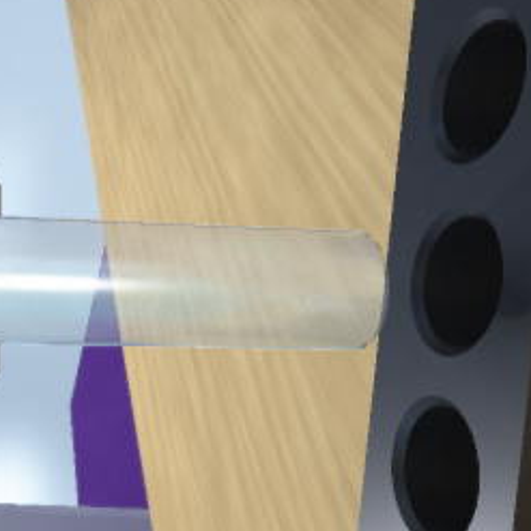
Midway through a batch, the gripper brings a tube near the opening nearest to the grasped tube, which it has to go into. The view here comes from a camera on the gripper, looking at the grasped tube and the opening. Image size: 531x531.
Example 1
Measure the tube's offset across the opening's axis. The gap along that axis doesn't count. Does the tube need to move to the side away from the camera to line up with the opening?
No
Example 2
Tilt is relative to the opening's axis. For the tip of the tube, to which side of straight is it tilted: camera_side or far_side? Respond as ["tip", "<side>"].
["tip", "camera_side"]
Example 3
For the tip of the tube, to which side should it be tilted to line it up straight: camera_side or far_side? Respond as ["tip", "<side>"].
["tip", "far_side"]
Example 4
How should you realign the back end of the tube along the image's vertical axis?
Tilt it up
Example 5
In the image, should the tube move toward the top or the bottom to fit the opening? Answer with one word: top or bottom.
top
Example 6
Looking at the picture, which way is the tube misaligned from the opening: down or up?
Down
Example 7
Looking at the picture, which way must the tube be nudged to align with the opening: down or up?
Up
